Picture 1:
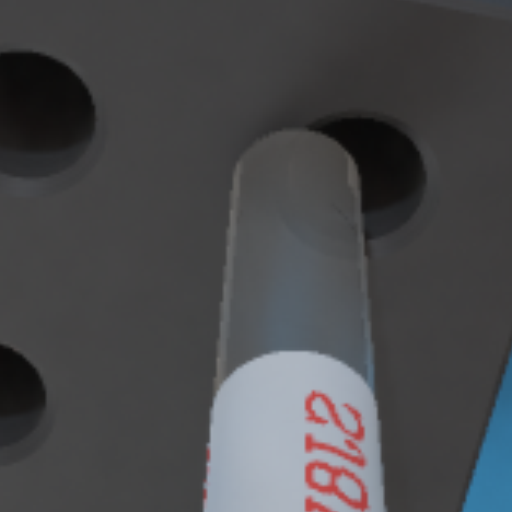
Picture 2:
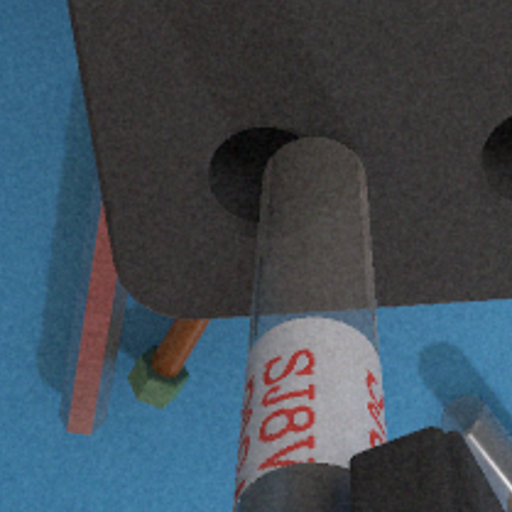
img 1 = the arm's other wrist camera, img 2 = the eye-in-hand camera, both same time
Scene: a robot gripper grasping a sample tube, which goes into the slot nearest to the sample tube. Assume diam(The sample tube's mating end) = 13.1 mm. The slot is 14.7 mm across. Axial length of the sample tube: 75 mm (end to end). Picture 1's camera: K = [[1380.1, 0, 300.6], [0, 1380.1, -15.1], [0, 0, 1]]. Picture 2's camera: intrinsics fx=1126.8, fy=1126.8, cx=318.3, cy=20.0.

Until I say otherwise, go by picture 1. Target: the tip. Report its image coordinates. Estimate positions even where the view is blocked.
(296, 180)
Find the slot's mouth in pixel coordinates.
(357, 186)
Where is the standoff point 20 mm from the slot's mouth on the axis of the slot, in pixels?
(363, 290)
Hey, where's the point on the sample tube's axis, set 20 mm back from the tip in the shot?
(295, 293)
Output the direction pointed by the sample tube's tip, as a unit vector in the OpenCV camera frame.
[0.00, -0.38, 0.92]
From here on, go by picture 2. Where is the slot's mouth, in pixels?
(264, 182)
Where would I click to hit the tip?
(314, 178)
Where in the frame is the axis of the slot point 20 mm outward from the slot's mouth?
(260, 281)
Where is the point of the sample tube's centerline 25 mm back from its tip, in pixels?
(313, 298)
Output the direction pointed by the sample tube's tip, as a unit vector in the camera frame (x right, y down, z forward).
[0.00, -0.38, 0.92]
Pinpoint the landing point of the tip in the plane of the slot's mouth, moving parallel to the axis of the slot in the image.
(314, 176)
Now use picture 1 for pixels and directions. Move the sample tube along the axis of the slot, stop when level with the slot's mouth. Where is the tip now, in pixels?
(296, 178)
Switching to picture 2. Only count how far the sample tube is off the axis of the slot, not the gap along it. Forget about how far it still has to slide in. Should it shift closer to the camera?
No
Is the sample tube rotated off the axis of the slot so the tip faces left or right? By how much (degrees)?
1 degree right
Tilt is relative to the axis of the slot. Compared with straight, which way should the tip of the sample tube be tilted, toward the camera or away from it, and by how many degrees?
Toward the camera, 3°
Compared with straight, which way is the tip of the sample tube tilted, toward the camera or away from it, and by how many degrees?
Away from the camera, 3°
